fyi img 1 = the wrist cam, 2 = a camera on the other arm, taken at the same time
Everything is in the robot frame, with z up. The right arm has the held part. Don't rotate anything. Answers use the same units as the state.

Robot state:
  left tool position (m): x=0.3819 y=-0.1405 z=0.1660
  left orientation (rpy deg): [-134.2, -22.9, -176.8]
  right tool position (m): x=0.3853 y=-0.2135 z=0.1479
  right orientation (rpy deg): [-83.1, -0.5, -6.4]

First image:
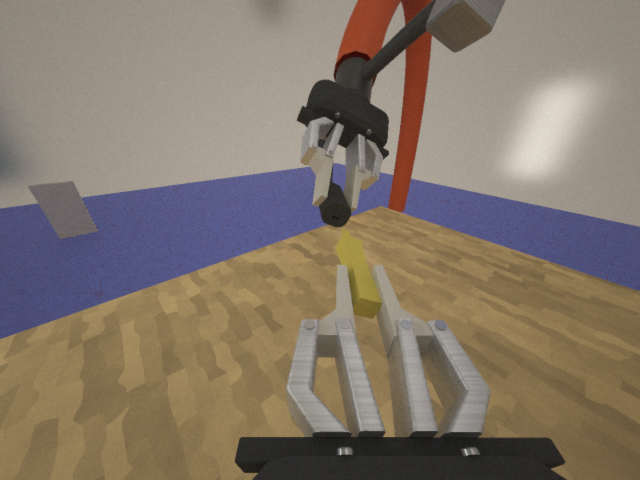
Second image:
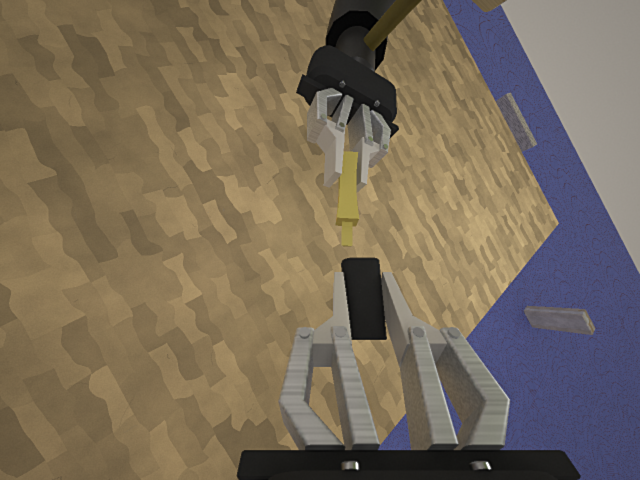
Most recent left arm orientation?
[-134.2, -22.9, -176.8]

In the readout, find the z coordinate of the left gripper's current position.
0.1660

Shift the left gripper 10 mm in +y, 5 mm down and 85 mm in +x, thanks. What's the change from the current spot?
x=0.0850 y=0.0100 z=-0.0050
